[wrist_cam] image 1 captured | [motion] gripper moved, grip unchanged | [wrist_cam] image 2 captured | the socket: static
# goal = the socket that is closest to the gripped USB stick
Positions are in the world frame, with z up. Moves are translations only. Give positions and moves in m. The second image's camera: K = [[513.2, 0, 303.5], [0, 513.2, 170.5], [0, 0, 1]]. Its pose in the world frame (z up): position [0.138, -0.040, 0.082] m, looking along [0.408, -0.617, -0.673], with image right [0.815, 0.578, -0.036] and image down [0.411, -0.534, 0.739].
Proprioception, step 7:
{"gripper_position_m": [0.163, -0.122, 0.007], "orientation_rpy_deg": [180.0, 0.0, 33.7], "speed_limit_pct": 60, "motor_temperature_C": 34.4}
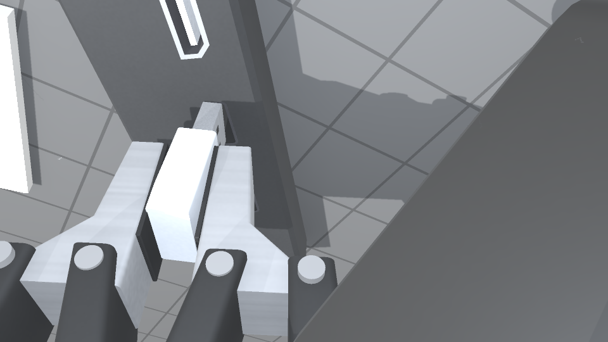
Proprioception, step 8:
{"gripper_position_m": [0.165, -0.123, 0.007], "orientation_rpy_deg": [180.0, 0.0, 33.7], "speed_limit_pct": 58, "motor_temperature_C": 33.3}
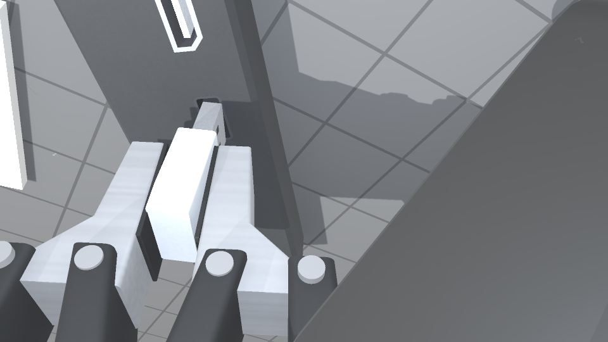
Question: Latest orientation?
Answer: [180.0, 0.0, 33.7]

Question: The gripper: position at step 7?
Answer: [0.163, -0.122, 0.007]
